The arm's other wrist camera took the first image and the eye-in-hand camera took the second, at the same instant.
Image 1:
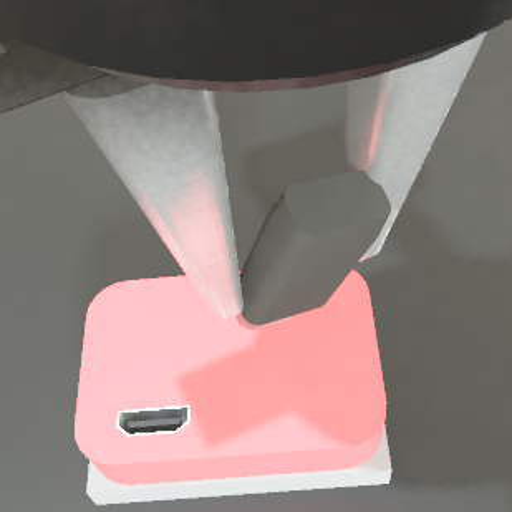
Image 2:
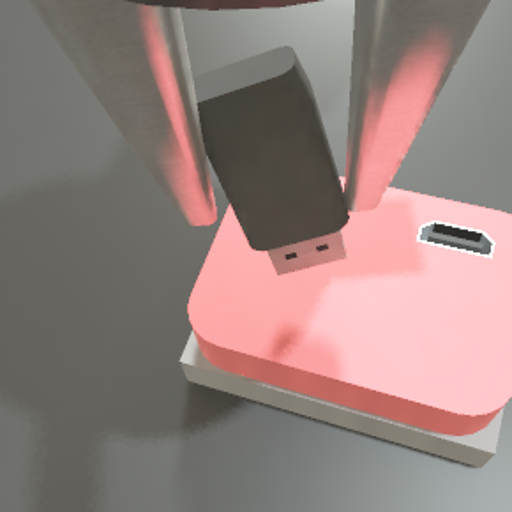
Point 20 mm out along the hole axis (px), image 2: (478, 175)
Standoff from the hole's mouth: 8.4 mm
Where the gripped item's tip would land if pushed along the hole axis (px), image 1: (271, 336)
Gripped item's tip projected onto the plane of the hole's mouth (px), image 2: (311, 281)
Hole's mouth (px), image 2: (456, 237)
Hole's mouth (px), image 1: (153, 421)
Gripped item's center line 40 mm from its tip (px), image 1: (338, 202)
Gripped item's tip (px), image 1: (268, 315)
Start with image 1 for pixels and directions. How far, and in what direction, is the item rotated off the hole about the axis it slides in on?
22 degrees counterclockwise
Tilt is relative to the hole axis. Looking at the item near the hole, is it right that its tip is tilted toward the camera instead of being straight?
No
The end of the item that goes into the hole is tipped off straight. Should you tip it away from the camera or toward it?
toward
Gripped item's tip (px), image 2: (311, 259)
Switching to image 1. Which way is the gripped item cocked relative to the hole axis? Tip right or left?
Left
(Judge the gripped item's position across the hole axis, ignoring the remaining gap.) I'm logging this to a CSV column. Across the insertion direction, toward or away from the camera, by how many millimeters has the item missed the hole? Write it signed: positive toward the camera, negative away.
-11.3
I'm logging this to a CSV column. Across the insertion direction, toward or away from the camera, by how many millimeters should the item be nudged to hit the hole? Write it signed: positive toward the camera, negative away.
11.3
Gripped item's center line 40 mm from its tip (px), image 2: (240, 75)
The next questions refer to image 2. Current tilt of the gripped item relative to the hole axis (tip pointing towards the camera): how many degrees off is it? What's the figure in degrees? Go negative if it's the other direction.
11
